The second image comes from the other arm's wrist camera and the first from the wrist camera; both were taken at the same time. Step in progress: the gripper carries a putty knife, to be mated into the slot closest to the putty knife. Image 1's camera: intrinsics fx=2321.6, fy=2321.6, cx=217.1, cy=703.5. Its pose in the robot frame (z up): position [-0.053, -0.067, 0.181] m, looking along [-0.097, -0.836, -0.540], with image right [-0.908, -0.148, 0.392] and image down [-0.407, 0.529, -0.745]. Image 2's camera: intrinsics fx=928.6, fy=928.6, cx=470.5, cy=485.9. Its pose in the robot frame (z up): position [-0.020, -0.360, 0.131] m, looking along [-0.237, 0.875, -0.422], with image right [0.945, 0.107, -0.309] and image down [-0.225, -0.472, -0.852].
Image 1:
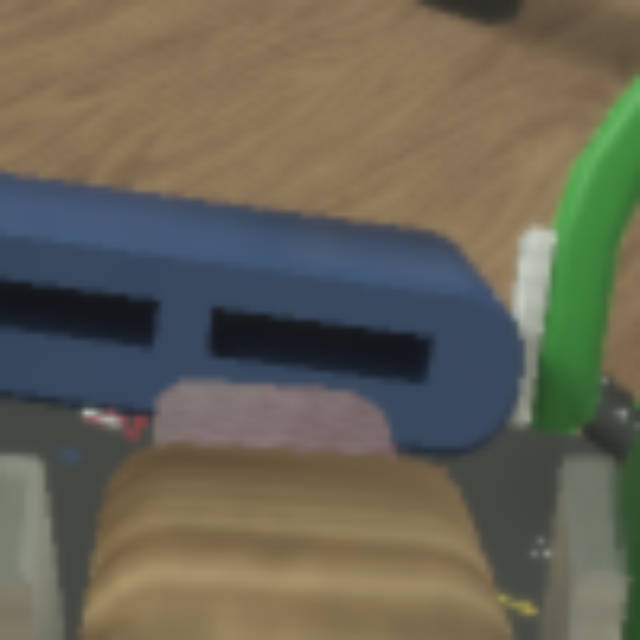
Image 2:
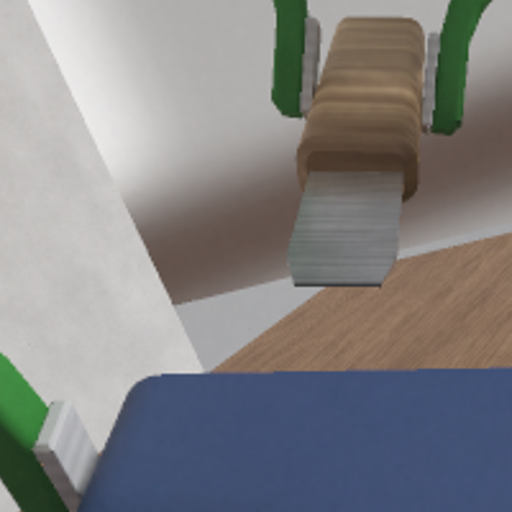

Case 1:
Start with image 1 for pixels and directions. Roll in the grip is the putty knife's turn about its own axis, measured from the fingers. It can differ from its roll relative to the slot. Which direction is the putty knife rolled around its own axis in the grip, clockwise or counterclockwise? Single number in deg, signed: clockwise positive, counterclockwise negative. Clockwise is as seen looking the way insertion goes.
5

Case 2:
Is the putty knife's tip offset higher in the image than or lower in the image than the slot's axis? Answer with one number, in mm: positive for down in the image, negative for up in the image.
-1

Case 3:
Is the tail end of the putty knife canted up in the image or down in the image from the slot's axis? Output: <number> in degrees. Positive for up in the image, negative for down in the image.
-4

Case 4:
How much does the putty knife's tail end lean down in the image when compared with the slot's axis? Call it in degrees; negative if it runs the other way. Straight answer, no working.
4

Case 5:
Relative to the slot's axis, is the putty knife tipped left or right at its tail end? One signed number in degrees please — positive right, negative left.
2

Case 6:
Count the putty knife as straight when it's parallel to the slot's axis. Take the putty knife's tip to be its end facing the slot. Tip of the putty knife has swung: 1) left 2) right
1

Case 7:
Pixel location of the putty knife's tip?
(267, 389)

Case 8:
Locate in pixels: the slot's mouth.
(320, 346)

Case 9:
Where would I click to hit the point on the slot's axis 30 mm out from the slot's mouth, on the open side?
(326, 400)

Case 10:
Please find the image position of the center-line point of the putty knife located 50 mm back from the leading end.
(286, 590)

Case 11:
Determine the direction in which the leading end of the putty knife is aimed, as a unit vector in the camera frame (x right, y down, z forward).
[0.00, -0.35, 0.93]

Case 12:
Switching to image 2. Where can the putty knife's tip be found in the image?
(337, 284)

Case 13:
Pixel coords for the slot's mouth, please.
(275, 411)

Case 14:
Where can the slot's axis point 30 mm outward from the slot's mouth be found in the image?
(307, 280)

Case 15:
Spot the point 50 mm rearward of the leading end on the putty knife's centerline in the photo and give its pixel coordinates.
(360, 155)

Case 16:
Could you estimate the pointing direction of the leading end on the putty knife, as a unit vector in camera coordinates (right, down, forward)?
[0.02, 0.65, -0.76]

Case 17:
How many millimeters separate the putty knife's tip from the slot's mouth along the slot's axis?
29 mm

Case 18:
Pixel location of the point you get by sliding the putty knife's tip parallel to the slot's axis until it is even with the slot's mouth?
(311, 410)

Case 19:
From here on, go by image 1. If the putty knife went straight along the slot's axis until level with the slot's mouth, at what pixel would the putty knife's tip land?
(269, 339)
